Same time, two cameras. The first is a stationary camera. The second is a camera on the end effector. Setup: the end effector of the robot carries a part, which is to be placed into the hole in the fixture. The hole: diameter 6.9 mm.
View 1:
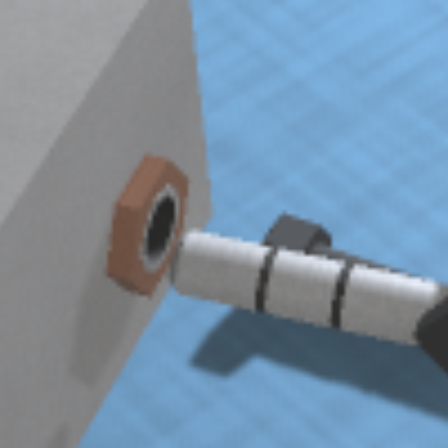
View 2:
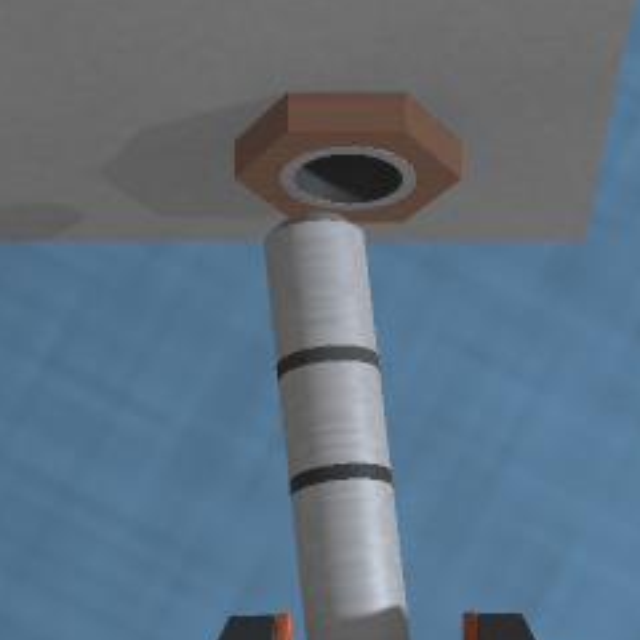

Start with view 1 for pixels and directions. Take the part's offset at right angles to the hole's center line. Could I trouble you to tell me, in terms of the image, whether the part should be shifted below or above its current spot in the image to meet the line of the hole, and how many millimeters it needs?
Above, 2.6 mm
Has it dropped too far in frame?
Yes
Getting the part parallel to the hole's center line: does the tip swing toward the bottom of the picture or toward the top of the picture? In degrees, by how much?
2 degrees up
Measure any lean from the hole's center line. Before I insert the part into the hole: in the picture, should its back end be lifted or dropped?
Dropped
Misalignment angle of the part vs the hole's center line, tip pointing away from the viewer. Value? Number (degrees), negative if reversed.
-7
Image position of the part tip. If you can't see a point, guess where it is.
x=176, y=260
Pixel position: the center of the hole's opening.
x=160, y=228
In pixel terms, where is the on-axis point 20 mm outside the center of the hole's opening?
x=350, y=276
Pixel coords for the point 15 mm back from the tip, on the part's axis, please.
x=324, y=292
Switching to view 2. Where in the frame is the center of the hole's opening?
x=348, y=178
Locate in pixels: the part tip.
x=312, y=225
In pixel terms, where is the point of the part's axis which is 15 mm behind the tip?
x=337, y=454
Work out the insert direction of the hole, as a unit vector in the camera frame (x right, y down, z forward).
[-0.02, -0.97, 0.23]
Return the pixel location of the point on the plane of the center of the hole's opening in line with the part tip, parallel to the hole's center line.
x=312, y=188
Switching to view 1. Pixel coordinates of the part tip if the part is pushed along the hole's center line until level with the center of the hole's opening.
x=151, y=254
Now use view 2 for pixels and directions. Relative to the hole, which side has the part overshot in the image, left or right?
Left
